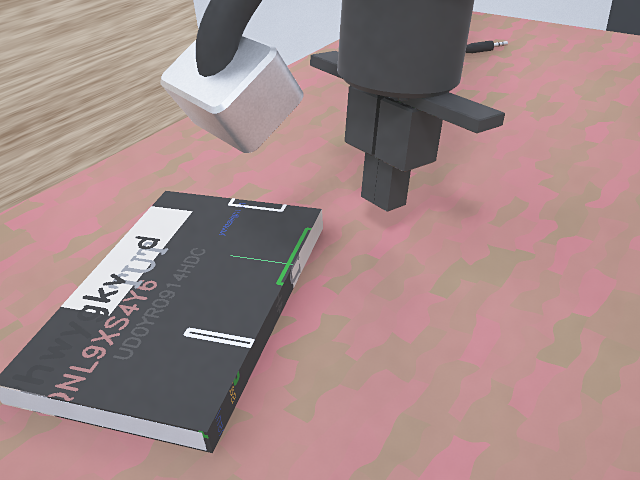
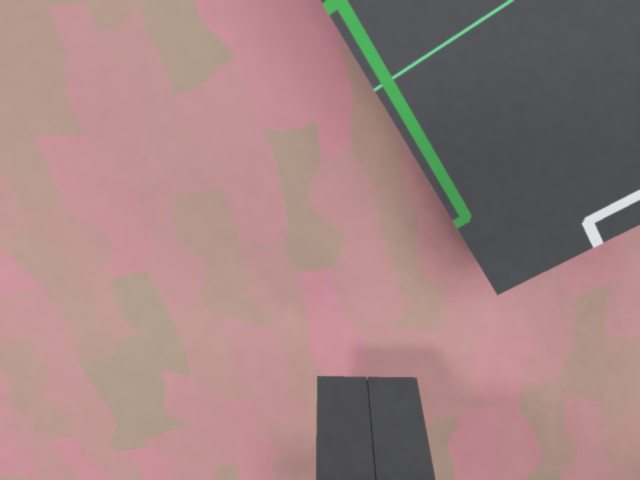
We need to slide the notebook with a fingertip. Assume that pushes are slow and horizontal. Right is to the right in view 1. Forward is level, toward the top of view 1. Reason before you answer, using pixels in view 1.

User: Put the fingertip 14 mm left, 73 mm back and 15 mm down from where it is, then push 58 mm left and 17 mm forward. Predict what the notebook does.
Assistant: Center of mass: (183, 293)
Path: (364, 324) to (233, 302)
The line of the push goes through the center of mass.
That leaves almost no lever to turn it.
Answer: It slides along with almost no turn.
